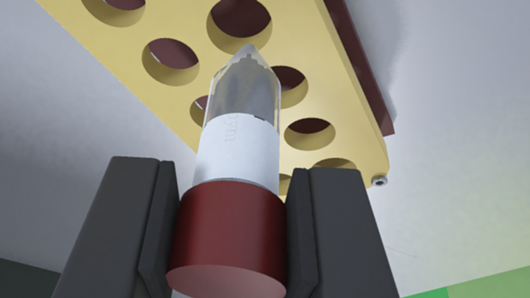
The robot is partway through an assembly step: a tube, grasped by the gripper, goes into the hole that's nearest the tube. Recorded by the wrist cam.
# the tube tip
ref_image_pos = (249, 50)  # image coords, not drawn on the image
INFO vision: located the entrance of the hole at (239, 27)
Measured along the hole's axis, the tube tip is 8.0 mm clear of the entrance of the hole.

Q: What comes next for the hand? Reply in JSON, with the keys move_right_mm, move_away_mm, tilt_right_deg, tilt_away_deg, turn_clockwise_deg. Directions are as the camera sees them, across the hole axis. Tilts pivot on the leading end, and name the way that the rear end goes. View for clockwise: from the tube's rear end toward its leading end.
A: {"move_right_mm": -3.1, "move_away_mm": -0.3, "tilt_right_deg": 0, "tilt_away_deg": 0, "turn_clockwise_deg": 0}
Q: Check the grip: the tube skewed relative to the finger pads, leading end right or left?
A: right
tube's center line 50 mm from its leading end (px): (227, 255)
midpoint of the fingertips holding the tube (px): (231, 195)
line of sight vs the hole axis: 34 deg
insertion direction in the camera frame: [0.12, -0.82, 0.55]
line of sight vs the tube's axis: 37 deg
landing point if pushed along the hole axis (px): (251, 30)
